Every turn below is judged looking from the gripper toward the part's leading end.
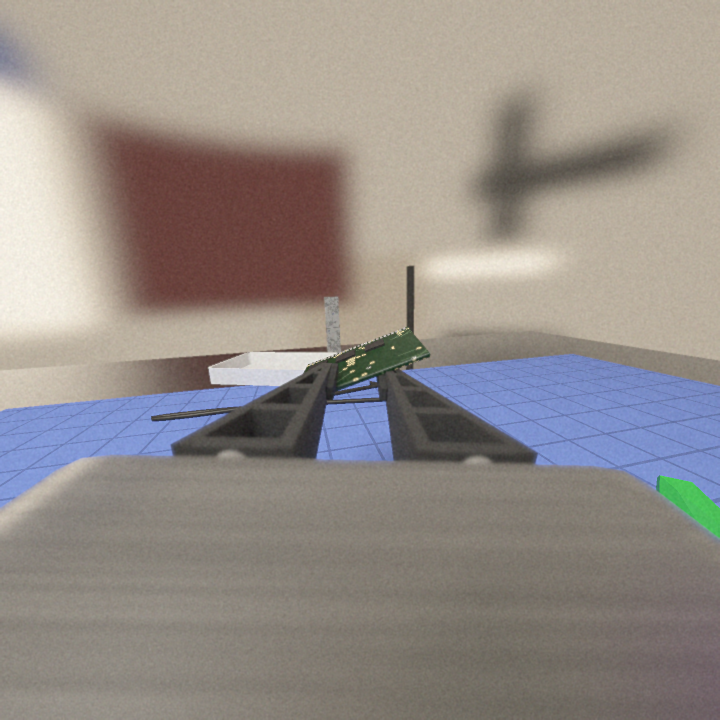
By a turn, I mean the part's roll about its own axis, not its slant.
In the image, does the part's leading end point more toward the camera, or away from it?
Away

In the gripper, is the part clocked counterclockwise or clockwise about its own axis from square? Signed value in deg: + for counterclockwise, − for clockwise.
23.0
